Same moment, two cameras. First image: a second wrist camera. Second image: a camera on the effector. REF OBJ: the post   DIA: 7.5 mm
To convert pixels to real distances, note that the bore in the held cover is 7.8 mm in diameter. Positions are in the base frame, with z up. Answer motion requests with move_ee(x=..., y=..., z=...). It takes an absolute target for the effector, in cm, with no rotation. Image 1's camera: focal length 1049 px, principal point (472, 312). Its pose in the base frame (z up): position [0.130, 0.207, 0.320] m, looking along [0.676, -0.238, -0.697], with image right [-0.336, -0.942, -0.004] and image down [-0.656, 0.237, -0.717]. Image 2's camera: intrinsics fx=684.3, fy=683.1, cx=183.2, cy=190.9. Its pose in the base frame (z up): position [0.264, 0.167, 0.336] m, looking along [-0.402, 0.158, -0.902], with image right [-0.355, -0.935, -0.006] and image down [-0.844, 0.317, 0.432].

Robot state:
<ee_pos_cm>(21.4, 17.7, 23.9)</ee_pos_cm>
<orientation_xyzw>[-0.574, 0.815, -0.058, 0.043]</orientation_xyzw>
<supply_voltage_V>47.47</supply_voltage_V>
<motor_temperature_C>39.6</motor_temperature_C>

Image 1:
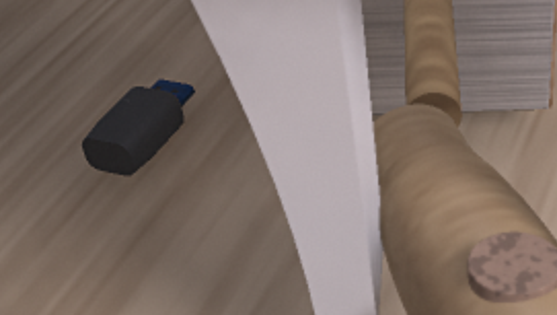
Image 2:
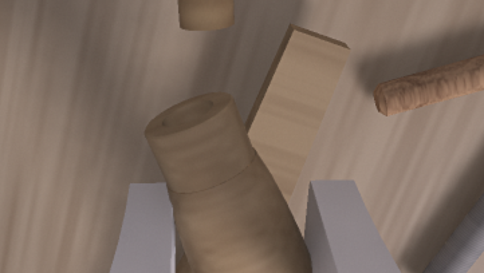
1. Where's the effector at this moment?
(21.4, 17.7, 23.9)
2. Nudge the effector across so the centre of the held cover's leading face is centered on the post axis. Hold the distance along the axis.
move_ee(x=21.3, y=17.4, z=23.6)
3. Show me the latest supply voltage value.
47.47 V
